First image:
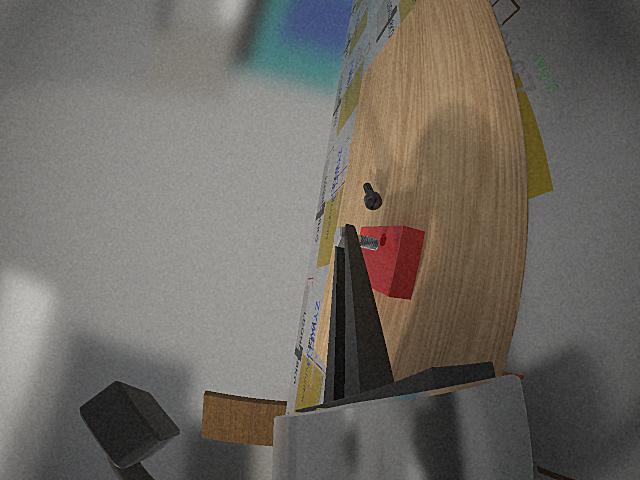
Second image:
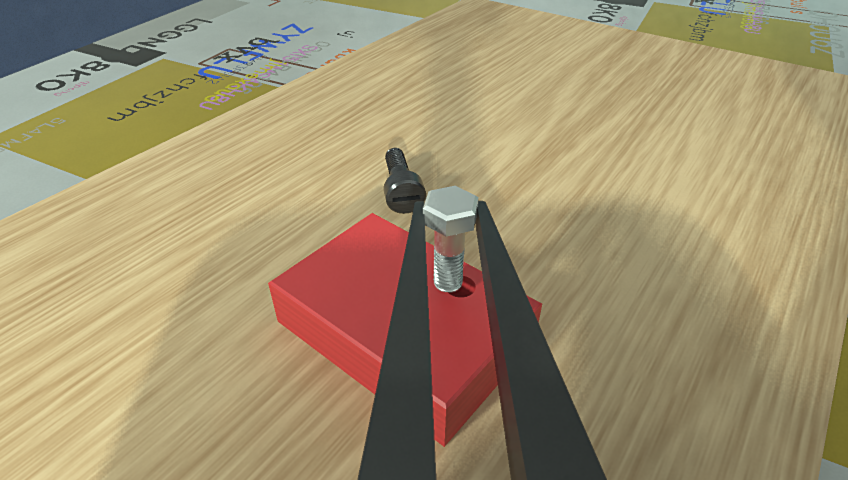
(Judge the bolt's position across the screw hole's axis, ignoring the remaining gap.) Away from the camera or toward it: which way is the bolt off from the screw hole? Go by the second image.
toward
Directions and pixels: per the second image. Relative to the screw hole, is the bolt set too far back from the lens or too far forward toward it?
Too far forward toward the lens, 2.3 mm.
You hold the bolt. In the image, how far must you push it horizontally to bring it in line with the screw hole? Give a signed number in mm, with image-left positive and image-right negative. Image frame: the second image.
-3.4 mm
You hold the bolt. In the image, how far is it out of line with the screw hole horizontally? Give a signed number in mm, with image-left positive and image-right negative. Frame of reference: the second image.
+3.4 mm
